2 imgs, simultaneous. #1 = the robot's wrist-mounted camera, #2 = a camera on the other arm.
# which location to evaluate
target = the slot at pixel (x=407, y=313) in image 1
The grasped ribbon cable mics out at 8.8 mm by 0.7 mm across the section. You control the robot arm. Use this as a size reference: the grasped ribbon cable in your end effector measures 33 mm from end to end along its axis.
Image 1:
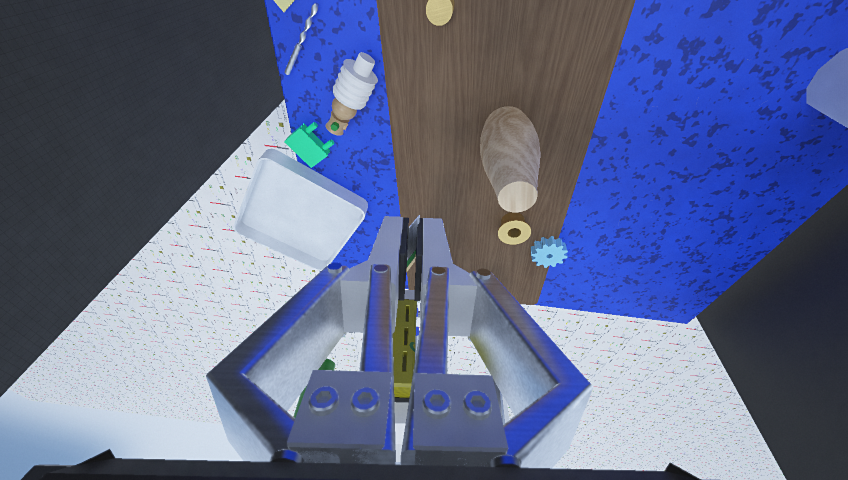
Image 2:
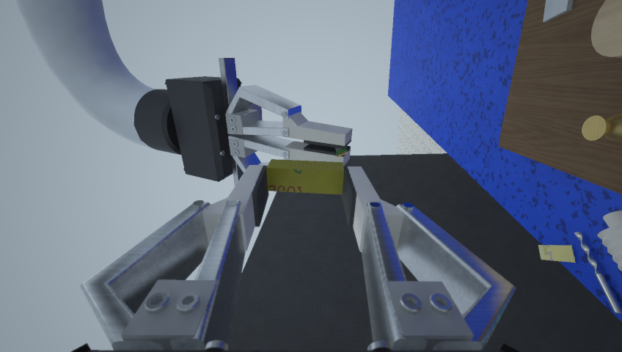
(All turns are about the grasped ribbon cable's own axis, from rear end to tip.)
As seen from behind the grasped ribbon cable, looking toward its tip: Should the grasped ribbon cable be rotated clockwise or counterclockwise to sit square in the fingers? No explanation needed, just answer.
Counterclockwise
